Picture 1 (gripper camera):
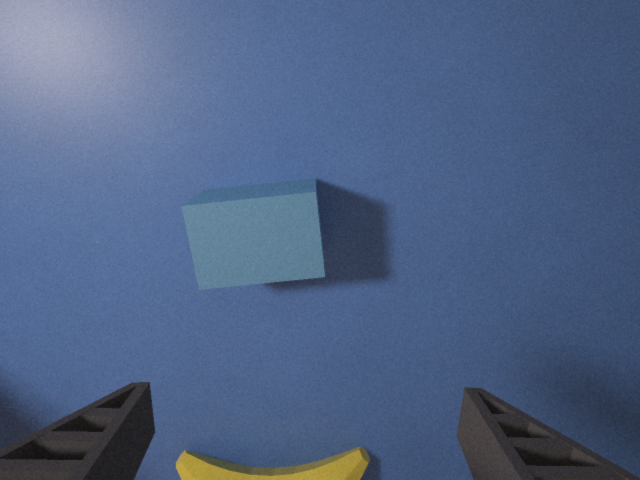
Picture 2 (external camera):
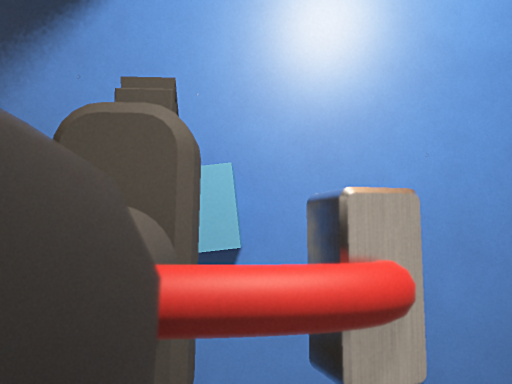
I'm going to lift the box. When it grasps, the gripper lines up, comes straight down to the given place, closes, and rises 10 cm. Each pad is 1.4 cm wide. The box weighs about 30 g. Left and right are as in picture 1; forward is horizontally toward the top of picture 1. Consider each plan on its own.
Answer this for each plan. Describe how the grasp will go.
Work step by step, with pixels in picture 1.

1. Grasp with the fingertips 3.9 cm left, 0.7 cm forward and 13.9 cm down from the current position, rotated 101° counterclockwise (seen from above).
Open fingertips: (226, 161) and (255, 289)
Their height above the table: 1.5 cm
Way in: clear.
The fingers overlap it by 2.8 cm from their tips.
Width at the pads: 4.4 cm
Once gripped, the pads press on it head-on.
Weight: about 30 g
Center of mass: (260, 230), 1.1 cm horizontally from the middle of where it's gripped
The pads can hold that.
Answer: It's held firmly, and lifts cleanly.

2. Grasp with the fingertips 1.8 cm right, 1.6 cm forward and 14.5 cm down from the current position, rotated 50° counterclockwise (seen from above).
Open fingertips: (300, 257) and (389, 160)
Their height above the table: 0.8 cm
Way in: a finger hits the box at (284, 274).
Answer: A finger hits the box on the way in.

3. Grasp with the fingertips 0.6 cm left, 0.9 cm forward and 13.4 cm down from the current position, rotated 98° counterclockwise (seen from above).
Open fingertips: (292, 158) and (308, 289)
Their height above the table: 1.9 cm
Way in: clear.
The fingers overlap it by 2.3 cm from their tips.
Width at the pads: 4.3 cm
Once gripped, the pads press on it head-on.
Weight: about 30 g
Center of mass: (260, 230), 2.2 cm horizontally from the middle of where it's gripped
The pads can hold that.
Answer: It's held firmly, and lifts cleanly.

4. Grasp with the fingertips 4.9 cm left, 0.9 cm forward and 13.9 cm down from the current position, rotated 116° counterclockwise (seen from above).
Open fingertips: (189, 164) and (253, 282)
Their height above the table: 1.5 cm
Way in: clear.
The fingers overlap it by 2.8 cm from their tips.
Width at the pads: 5.1 cm
Once gripped, the pads press on it about 10° from head-on.
Weight: about 30 g
Center of mass: (260, 230), 2.1 cm horizontally from the middle of where it's gripped
The pads can hold that.
Answer: It's held firmly, and lifts cleanly.

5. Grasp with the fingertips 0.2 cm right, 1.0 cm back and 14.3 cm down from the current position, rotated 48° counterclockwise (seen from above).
Open fingertips: (272, 296) and (361, 208)
Their height above the table: 1.0 cm
Way in: clear.
The fingers overlap it by 3.2 cm from their tips.
They meet a corner or a slope.
That's too steep for friction to hold.
Answer: It slips out as the fingers close.

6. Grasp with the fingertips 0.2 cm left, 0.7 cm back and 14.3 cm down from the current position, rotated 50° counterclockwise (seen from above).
Open fingertips: (266, 294) and (351, 202)
Their height above the table: 1.1 cm
Way in: clear.
The fingers overlap it by 3.2 cm from their tips.
They meet a corner or a slope.
That's too steep for friction to hold.
Answer: It slips out as the fingers close.
